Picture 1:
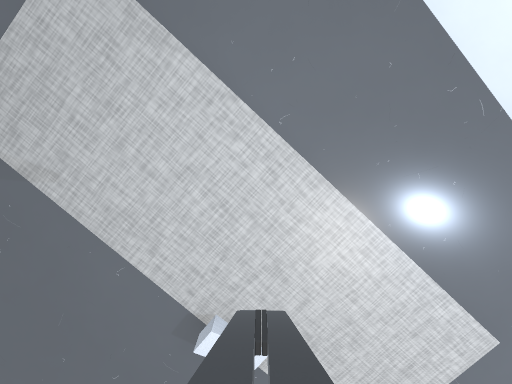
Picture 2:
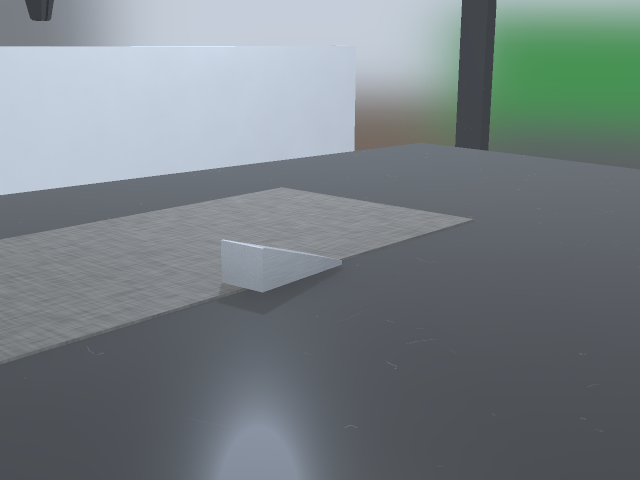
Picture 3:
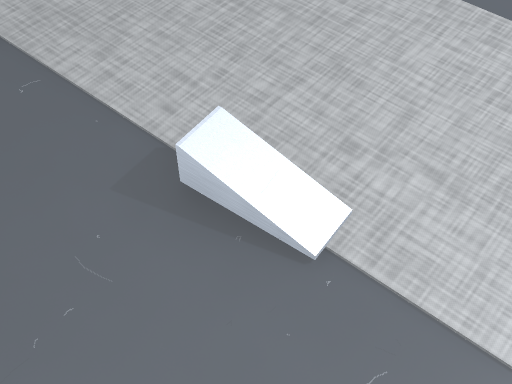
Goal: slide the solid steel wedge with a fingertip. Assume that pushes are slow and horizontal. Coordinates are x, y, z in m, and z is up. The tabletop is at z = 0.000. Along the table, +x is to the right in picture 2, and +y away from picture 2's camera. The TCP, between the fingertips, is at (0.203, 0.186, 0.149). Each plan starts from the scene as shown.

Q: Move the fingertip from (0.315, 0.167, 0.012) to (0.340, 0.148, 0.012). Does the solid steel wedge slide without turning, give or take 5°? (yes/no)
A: no

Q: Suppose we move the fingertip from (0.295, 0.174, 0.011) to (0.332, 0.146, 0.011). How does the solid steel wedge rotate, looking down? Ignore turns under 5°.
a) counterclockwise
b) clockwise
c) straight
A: a

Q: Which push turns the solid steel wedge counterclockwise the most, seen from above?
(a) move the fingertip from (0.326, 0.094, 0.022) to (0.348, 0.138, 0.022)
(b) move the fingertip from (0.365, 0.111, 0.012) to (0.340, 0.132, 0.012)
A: (a)

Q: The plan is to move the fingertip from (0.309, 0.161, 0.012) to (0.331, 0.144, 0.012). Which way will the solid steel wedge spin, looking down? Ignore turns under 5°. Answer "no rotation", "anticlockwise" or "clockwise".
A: anticlockwise

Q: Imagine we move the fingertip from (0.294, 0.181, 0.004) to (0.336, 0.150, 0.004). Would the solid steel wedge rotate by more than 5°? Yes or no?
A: Yes

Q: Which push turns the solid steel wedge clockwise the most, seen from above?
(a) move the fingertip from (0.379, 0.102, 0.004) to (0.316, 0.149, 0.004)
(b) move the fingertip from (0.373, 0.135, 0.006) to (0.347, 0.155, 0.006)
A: (a)
